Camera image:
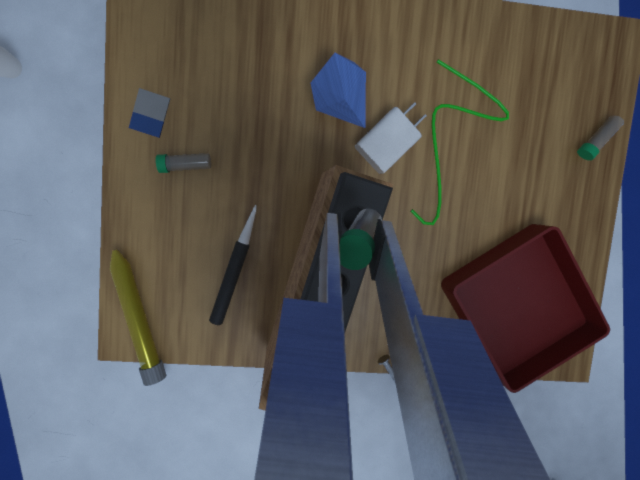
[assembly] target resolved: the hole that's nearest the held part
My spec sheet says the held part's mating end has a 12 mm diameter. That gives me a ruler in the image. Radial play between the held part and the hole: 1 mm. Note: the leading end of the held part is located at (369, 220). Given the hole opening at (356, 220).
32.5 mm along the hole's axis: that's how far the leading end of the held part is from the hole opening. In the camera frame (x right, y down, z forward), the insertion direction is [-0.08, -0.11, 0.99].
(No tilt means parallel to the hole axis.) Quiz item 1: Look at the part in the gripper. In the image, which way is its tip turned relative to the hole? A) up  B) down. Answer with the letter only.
A

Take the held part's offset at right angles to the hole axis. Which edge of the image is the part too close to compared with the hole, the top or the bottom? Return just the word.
top

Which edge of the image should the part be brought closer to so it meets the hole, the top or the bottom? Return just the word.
bottom

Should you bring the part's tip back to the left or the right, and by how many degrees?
The left, 19.9°

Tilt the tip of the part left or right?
Left

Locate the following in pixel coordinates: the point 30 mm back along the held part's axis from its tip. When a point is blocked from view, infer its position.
(357, 243)

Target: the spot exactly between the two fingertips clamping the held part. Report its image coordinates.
(354, 238)

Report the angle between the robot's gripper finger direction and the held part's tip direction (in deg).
15.8 deg

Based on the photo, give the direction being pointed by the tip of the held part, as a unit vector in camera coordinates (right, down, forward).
[0.27, -0.36, 0.90]

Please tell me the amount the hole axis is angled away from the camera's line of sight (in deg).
10.6 deg

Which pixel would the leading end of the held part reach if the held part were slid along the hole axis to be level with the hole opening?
(357, 216)

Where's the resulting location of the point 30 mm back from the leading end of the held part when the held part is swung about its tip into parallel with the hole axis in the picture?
(385, 225)

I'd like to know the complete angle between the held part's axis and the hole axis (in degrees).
25.0 deg
